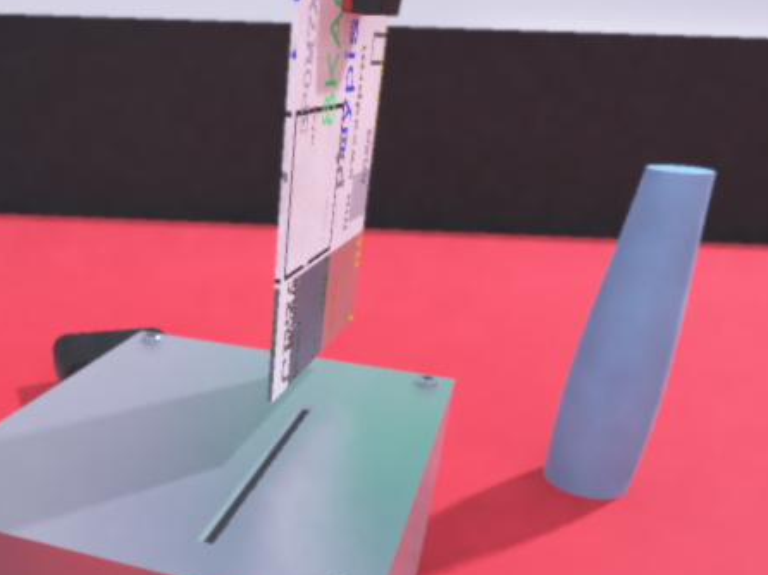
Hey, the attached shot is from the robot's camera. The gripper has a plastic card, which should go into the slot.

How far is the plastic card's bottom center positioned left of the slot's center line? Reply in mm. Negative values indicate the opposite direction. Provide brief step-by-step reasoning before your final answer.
Bottom at (315, 356), slot at (264, 462)
Gap along the axis ≈ 9.5 mm
Pushed straight in, it lands at (310, 399)
Its miss has a component of 40.6 px right
Scale that way ≈ 5.21 px/mm
Offset = 40.6 / 5.21 = 7.8 mm
Answer: -7.8
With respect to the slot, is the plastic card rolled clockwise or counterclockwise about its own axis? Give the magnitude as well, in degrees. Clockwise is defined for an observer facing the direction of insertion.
Clockwise, 2 degrees
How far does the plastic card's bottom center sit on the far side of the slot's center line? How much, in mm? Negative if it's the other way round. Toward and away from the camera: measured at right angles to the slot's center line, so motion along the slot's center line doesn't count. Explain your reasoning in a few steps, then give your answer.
Bottom at (315, 356), slot at (264, 462)
Gap along the axis ≈ 9.5 mm
Pushed straight in, it lands at (310, 399)
Its miss has a component of 65.9 px away from the camera
Scale that way ≈ 2.17 px/mm
Offset = 65.9 / 2.17 = 30.4 mm
Answer: 30.4
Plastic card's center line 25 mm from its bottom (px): (327, 227)
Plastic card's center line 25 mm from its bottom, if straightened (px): (327, 227)
